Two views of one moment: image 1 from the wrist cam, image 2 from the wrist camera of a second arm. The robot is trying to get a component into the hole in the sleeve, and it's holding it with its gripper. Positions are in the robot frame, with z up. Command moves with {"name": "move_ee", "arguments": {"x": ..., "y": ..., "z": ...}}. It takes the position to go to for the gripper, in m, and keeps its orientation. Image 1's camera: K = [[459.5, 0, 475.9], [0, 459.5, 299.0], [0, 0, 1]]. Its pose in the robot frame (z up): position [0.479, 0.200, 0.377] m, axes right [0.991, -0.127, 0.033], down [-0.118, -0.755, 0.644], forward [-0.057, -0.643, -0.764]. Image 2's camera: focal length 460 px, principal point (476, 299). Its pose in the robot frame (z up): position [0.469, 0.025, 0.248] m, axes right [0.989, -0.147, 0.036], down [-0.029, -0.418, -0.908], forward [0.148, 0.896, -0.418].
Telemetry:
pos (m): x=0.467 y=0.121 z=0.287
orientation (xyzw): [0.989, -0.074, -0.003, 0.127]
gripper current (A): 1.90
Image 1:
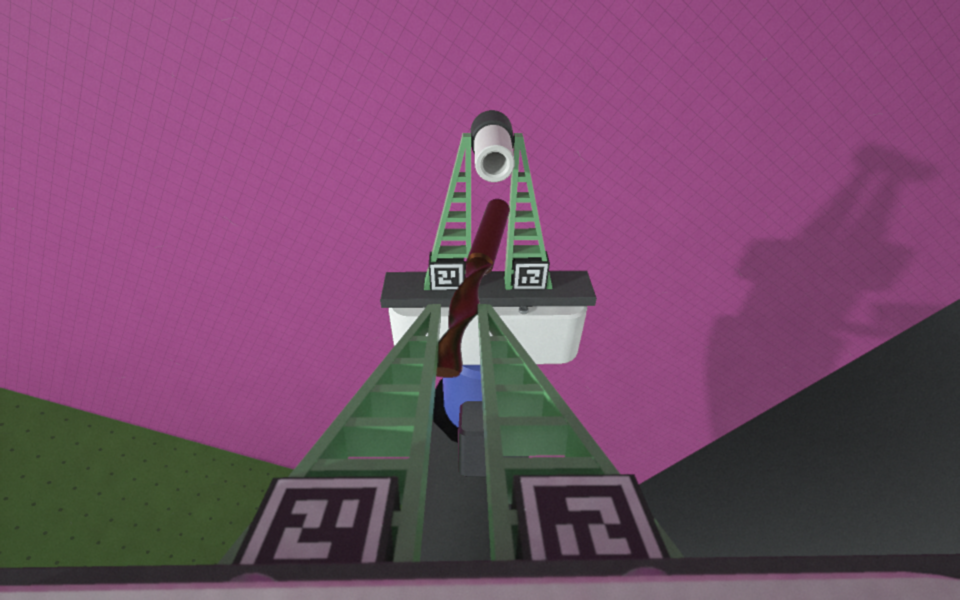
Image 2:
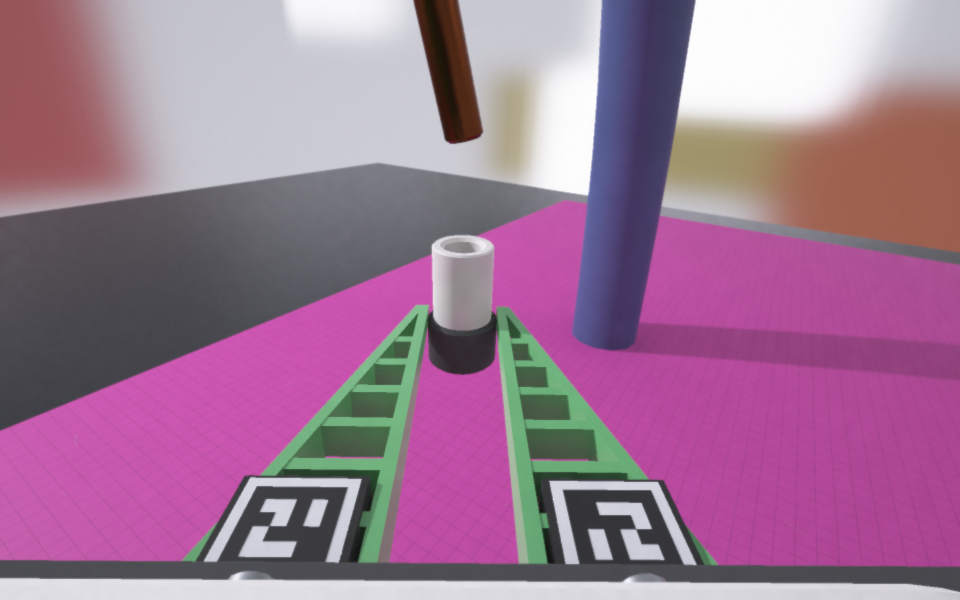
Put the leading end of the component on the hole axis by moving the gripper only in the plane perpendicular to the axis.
{"name": "move_ee", "arguments": {"x": 0.467, "y": 0.125, "z": 0.287}}
